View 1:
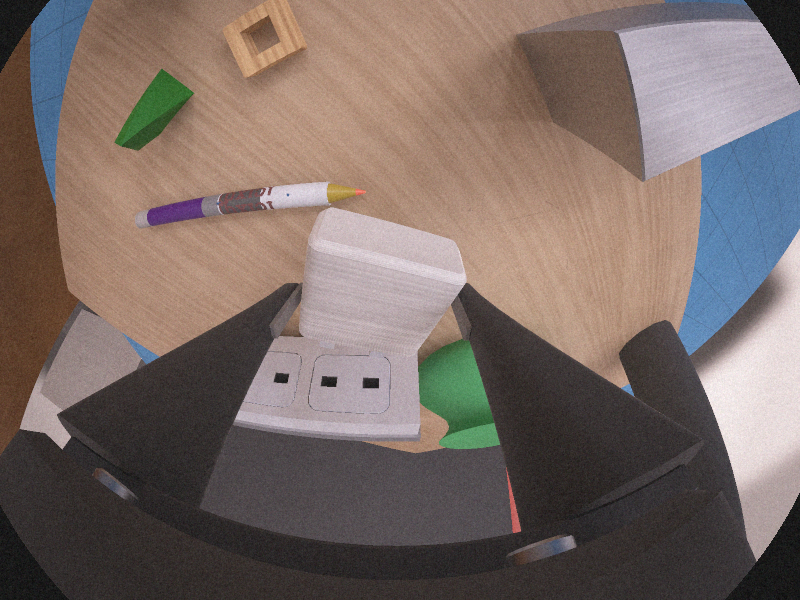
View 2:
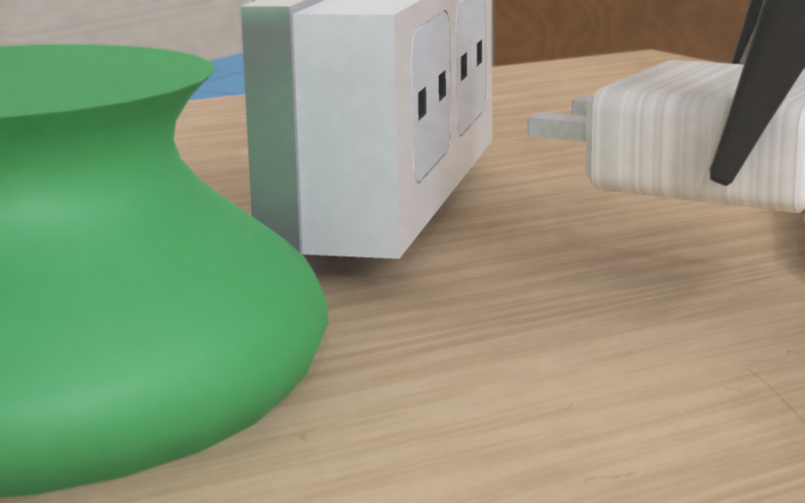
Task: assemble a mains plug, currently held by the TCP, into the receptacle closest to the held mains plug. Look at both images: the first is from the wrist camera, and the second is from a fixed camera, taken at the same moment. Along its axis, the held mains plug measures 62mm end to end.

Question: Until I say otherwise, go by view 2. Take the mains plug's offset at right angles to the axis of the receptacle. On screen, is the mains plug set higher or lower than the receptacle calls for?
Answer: lower

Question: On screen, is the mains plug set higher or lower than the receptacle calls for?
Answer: lower

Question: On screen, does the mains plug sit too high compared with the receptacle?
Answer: No

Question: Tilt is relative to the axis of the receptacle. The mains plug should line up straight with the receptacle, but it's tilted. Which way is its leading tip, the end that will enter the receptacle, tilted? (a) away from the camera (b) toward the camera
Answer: a

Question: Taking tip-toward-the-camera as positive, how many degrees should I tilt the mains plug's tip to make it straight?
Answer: 18 degrees

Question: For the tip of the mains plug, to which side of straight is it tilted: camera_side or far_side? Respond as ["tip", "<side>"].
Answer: ["tip", "far_side"]

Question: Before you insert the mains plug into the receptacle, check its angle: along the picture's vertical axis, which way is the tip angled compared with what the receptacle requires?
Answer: Up

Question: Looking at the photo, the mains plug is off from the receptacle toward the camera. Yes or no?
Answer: Yes
